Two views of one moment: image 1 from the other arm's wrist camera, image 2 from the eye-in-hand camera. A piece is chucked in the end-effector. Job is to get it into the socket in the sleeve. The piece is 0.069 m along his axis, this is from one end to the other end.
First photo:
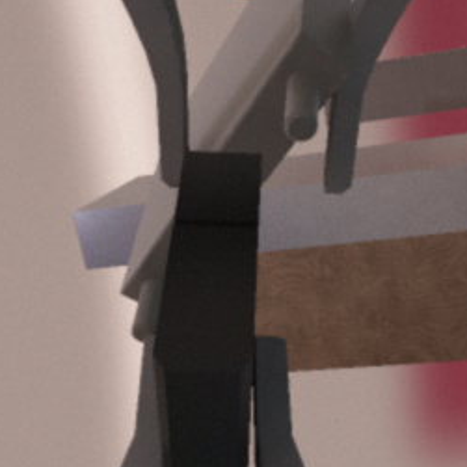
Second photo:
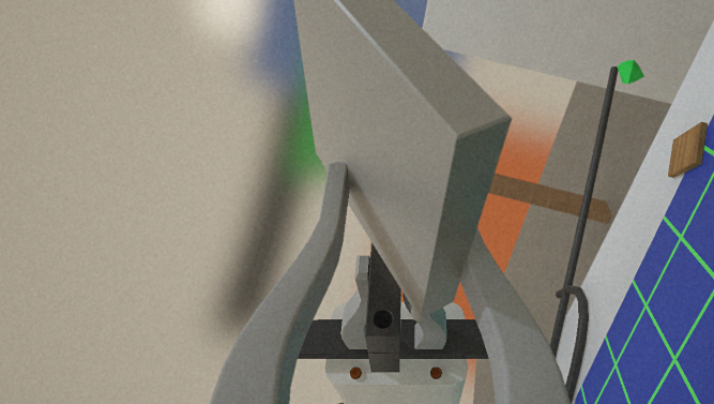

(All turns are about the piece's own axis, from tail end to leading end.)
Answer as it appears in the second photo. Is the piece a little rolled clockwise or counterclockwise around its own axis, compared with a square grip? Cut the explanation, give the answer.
counterclockwise
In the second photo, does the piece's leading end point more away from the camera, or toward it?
away
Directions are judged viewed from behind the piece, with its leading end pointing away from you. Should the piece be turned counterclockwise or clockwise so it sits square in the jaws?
clockwise
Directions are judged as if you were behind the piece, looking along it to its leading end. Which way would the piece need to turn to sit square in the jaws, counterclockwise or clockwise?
clockwise
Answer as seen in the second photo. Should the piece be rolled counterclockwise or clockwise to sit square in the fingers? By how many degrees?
31 degrees clockwise
